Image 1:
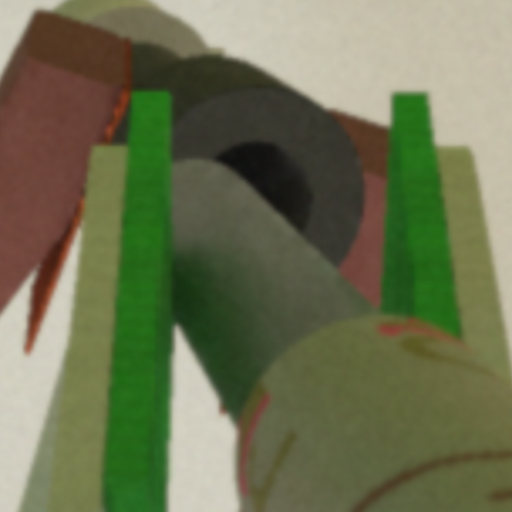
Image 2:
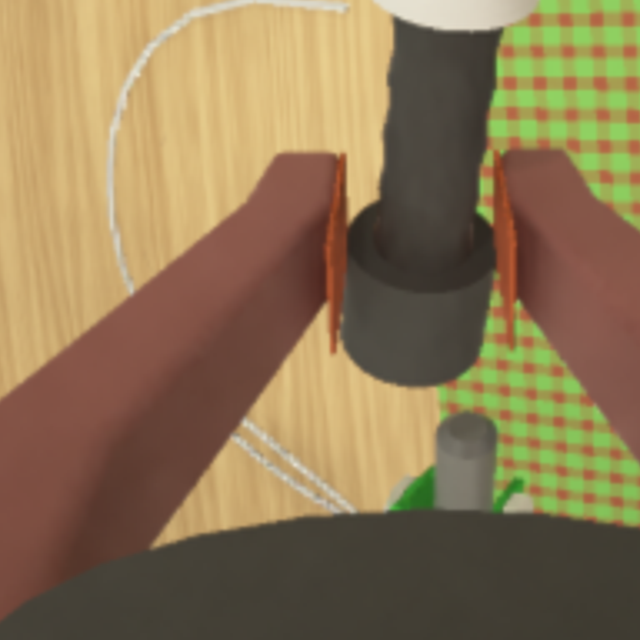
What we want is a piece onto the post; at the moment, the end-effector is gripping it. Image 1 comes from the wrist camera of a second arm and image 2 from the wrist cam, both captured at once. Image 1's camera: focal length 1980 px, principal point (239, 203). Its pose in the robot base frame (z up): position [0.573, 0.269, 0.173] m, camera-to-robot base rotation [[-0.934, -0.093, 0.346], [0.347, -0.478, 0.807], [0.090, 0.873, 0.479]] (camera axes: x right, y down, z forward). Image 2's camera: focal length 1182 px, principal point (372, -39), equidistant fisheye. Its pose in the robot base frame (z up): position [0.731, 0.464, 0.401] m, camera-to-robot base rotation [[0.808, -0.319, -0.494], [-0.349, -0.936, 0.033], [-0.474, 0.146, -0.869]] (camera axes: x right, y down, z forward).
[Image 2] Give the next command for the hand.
Tilt the piece's back end 5° left, pivoting on its leading end. Move the piece 9 mm right. Then push it straight on.
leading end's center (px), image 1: (253, 201)
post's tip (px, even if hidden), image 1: (190, 220)
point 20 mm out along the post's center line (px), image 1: (160, 181)
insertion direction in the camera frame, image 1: [0.16, 0.16, -0.97]
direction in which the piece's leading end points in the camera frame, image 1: [0.23, 0.21, -0.95]
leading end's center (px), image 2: (411, 336)
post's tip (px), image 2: (467, 427)
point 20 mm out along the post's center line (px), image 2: (471, 345)
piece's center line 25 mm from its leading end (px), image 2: (426, 209)
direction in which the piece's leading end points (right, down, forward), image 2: [-0.06, 0.88, 0.47]
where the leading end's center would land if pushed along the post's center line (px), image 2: (412, 424)
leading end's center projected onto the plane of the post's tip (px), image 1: (298, 245)
